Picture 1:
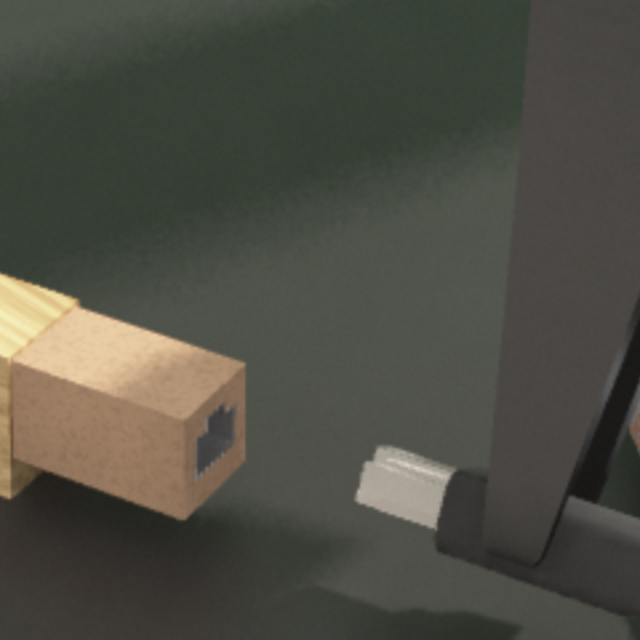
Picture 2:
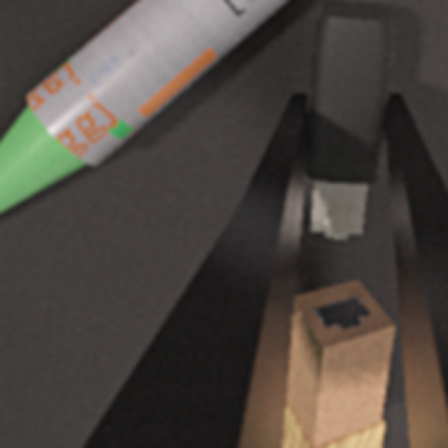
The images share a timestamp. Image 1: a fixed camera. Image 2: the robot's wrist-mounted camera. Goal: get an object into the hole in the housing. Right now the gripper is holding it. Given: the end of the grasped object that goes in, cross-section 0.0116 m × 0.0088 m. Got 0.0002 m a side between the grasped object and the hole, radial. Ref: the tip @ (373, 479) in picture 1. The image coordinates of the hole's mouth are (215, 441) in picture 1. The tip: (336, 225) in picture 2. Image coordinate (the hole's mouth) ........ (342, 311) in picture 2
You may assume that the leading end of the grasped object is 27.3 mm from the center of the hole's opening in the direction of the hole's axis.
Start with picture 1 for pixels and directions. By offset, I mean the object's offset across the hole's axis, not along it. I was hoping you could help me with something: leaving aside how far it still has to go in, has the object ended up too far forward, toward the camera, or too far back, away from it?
back
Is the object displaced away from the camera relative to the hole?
Yes
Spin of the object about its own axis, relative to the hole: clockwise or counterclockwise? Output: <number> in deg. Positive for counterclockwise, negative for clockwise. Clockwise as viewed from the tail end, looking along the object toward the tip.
-28
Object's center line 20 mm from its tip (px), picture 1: (486, 518)
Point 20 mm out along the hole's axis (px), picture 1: (321, 478)
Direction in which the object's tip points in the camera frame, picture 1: [-0.85, -0.18, 0.50]
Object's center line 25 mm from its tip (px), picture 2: (345, 129)
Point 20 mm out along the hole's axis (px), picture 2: (349, 246)
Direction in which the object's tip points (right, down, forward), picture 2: [-0.08, 0.90, 0.44]
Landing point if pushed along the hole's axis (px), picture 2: (327, 316)
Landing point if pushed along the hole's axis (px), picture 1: (227, 428)
